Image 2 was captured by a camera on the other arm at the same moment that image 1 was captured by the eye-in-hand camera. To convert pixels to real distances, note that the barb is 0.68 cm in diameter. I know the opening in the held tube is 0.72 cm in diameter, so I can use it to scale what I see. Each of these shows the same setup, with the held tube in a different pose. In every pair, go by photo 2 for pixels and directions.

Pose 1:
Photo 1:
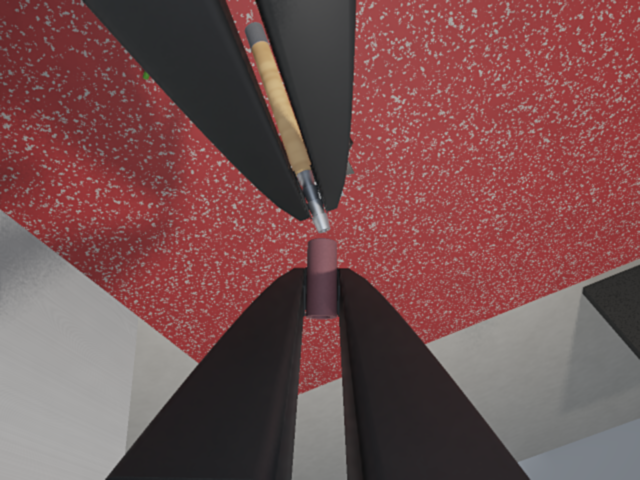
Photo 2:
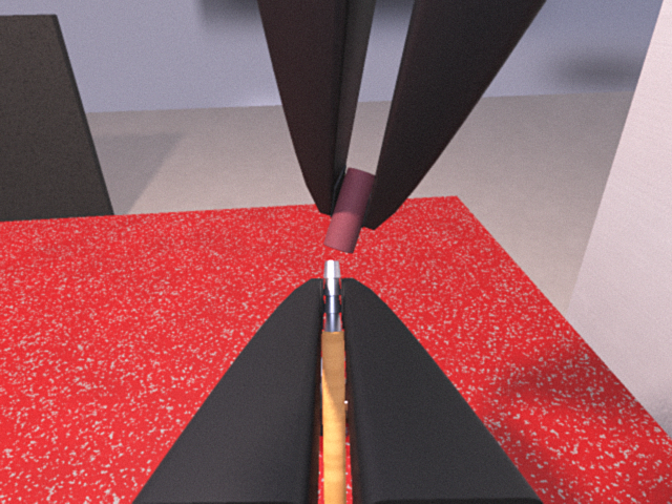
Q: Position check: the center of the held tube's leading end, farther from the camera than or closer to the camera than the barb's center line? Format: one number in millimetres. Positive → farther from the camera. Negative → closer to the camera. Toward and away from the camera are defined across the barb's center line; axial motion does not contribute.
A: 0
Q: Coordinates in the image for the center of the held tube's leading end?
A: [338, 249]

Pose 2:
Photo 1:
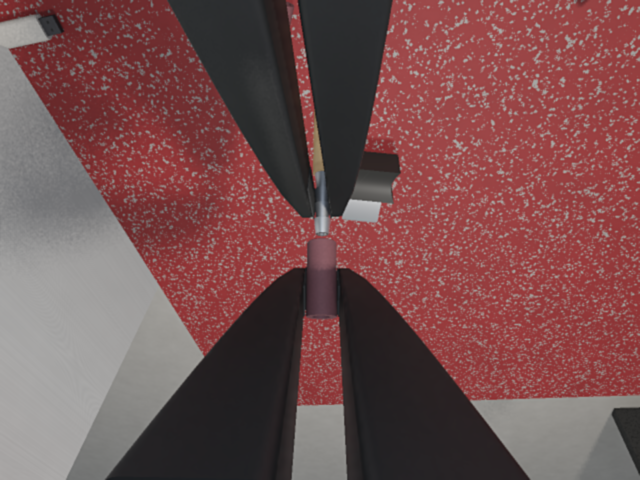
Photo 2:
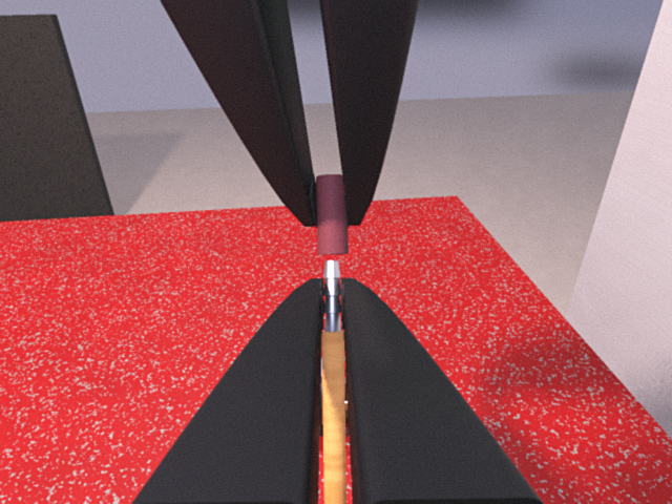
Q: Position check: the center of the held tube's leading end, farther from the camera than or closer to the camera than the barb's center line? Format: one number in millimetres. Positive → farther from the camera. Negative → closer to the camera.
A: 3
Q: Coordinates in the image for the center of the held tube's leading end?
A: [333, 254]

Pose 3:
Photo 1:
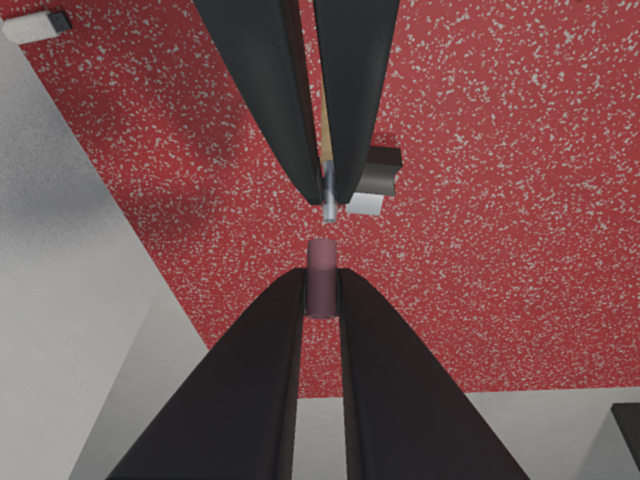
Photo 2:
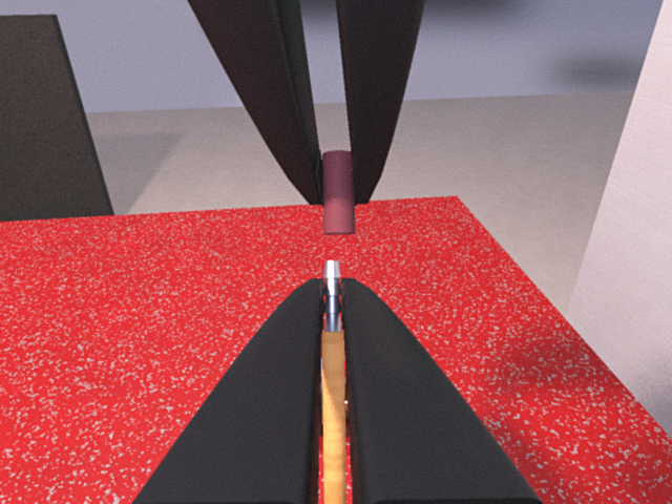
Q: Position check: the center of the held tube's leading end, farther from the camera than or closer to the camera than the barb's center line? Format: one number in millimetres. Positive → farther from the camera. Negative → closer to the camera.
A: -2
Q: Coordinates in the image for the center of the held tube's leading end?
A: [339, 234]

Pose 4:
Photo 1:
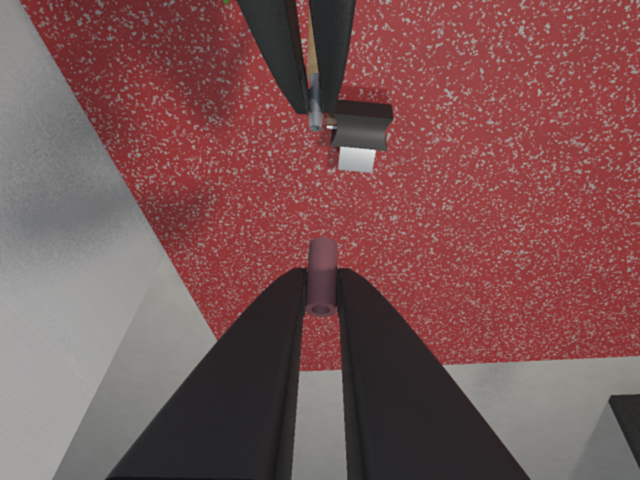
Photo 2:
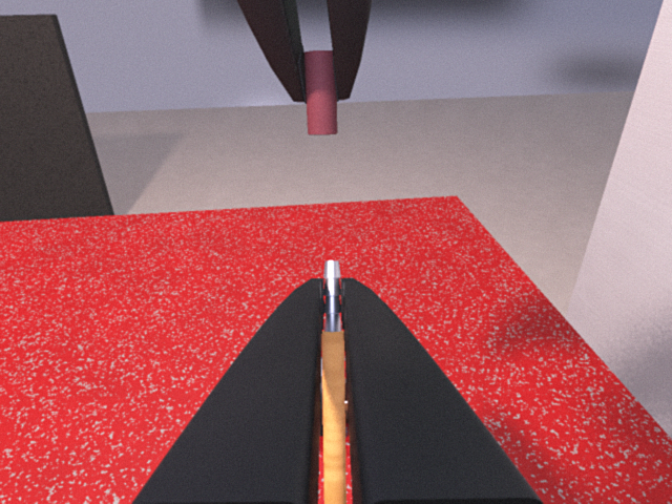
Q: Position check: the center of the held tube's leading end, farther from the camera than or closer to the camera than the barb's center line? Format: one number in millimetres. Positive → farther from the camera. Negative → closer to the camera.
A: 9
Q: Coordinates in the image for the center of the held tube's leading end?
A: [322, 134]
